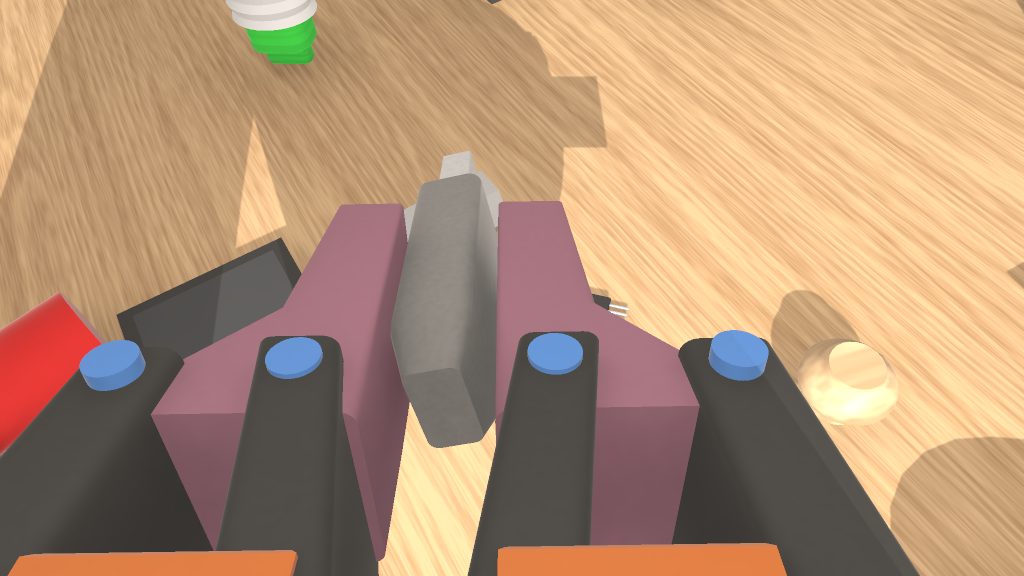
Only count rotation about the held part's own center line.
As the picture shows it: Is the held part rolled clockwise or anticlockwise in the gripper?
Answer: Anticlockwise
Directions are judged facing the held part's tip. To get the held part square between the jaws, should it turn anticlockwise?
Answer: Yes
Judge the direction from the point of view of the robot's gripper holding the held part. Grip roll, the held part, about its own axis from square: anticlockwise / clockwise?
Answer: Anticlockwise
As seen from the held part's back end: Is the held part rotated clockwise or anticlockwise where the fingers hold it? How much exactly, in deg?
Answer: Anticlockwise, 12 deg
